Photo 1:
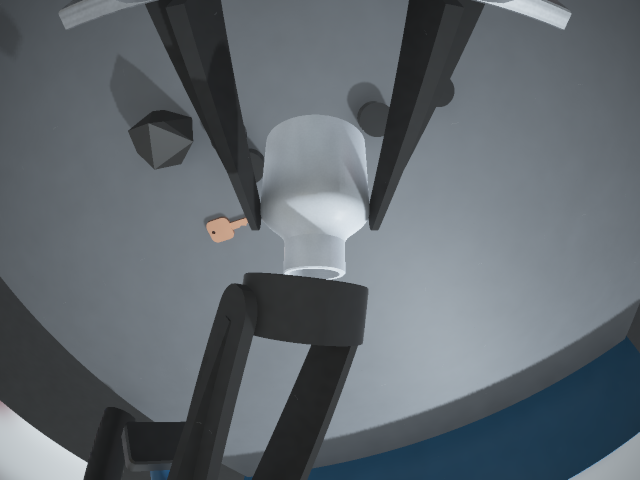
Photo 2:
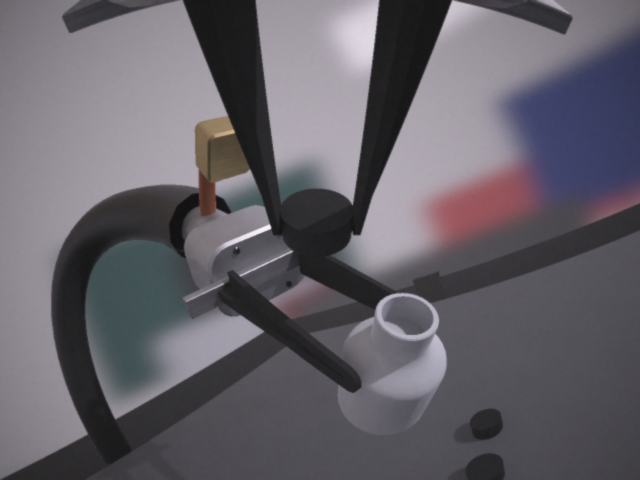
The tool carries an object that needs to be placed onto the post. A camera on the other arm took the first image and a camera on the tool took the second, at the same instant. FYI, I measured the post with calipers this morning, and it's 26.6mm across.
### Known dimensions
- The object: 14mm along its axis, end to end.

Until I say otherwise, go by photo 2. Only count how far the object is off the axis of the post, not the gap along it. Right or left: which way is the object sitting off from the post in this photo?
left

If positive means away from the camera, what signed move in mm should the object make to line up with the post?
-32.1 mm

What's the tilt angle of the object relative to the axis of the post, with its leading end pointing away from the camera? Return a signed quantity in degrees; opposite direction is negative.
+9

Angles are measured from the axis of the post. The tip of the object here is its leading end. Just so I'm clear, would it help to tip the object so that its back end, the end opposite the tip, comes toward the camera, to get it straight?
No
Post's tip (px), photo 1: [314, 274]
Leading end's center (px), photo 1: [306, 282]
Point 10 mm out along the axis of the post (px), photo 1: [314, 297]
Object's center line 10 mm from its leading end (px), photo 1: [301, 320]
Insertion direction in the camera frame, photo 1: [0.01, -0.96, 0.28]
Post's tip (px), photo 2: [407, 314]
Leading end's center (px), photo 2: [316, 232]
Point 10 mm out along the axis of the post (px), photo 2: [412, 296]
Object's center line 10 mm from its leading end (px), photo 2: [316, 215]
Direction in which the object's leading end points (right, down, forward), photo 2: [0.00, 0.71, 0.70]
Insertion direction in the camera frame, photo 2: [0.00, 0.81, 0.58]
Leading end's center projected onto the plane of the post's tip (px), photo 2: [316, 256]
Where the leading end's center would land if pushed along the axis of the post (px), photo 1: [307, 232]

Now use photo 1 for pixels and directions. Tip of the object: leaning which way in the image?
Right

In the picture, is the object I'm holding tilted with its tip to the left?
No
